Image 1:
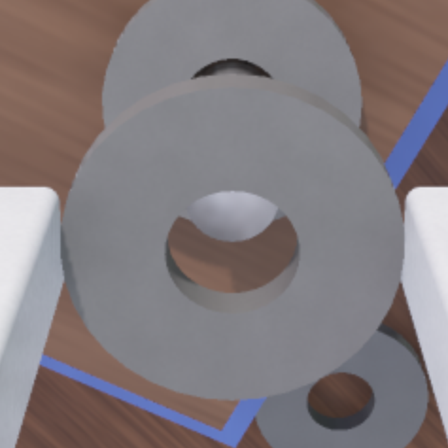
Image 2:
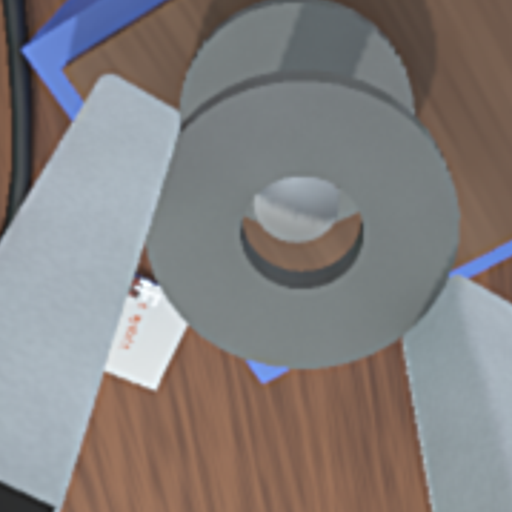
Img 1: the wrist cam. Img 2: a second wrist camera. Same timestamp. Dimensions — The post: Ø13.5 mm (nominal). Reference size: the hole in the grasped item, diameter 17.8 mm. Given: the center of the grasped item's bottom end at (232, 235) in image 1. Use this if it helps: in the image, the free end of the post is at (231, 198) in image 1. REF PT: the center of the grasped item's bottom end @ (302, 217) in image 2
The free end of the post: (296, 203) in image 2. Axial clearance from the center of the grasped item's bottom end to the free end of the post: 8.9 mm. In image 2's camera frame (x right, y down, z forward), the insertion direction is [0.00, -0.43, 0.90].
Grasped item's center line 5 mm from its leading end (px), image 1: (232, 250)
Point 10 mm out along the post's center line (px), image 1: (231, 227)
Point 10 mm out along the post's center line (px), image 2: (296, 229)
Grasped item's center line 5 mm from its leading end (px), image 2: (302, 231)
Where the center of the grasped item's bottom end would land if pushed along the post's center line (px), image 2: (301, 195)
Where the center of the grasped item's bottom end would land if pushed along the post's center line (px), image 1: (232, 209)
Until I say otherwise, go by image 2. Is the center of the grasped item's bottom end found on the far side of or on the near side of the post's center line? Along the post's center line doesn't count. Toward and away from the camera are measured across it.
Near side
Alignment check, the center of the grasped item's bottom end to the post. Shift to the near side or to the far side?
Far side
